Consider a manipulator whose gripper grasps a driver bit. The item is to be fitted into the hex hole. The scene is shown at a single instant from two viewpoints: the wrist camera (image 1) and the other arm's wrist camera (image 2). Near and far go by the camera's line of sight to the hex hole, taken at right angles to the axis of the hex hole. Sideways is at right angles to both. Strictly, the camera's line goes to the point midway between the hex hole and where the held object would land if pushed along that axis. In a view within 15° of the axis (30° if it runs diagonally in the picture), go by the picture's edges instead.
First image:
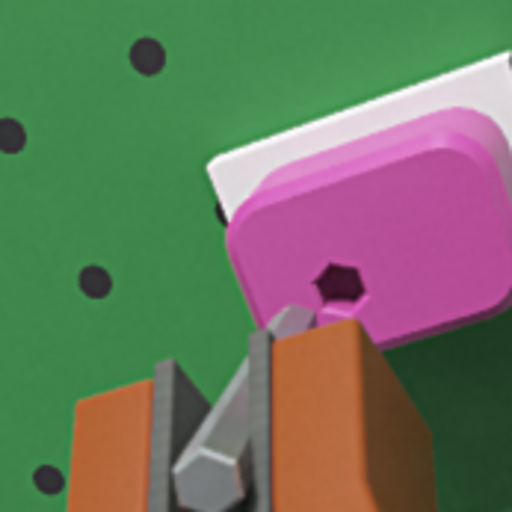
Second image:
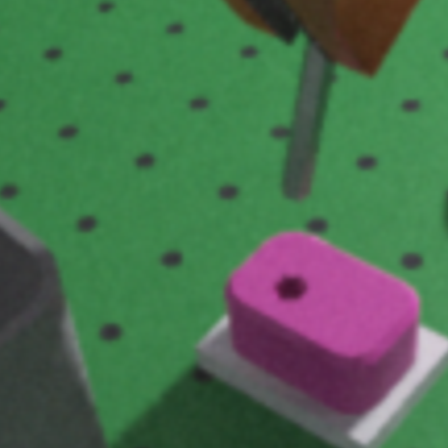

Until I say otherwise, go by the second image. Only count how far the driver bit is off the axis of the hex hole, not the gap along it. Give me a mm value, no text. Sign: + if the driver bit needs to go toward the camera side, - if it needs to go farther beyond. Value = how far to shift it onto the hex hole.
2.2
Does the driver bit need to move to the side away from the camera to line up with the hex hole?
No
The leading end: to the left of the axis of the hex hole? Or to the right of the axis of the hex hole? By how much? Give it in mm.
right, 2.1 mm
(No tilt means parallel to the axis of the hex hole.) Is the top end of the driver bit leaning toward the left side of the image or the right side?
Right side
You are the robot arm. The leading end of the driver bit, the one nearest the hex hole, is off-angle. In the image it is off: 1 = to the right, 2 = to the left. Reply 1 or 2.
2
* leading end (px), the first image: (296, 327)
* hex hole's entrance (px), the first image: (340, 289)
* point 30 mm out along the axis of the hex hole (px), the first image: (292, 373)
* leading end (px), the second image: (294, 192)
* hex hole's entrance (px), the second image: (290, 287)
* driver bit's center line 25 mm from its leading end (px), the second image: (314, 85)
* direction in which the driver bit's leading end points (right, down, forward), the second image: [-0.24, 0.68, 0.69]
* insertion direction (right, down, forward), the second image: [-0.07, 0.69, 0.72]
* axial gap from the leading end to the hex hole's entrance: 23.1 mm
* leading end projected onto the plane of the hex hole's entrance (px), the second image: (300, 278)
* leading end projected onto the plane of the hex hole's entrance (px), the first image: (333, 267)
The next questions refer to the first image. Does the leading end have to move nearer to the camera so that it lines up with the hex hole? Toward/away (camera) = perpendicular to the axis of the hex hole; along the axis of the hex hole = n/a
no
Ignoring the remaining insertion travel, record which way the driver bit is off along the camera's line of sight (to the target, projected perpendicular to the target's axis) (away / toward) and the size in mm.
Toward, 2.0 mm
